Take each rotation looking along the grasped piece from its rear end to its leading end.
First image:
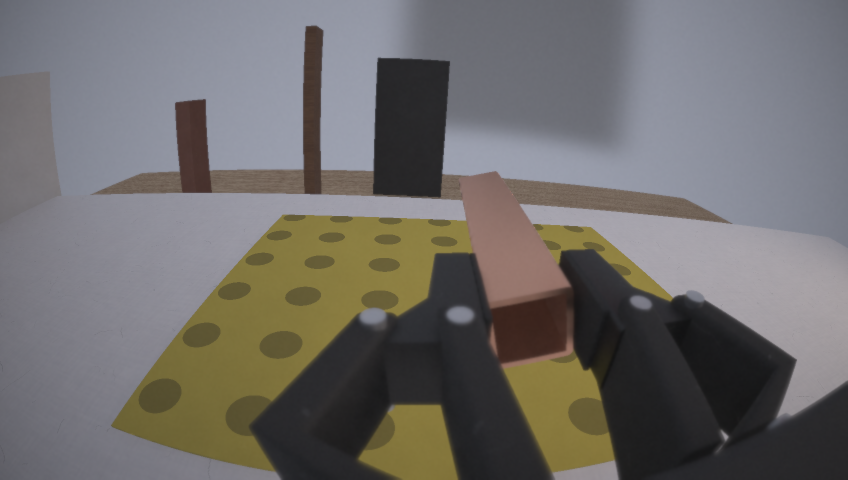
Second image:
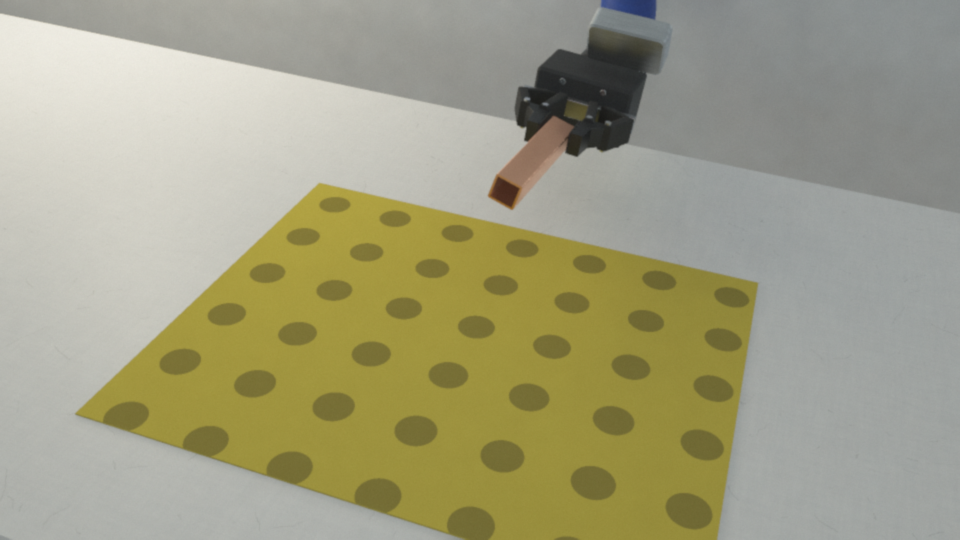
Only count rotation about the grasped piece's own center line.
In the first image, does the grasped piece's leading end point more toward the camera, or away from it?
Away
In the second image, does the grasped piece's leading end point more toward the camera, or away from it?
Toward
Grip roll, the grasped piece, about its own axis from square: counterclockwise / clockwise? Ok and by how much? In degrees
11.4° counterclockwise
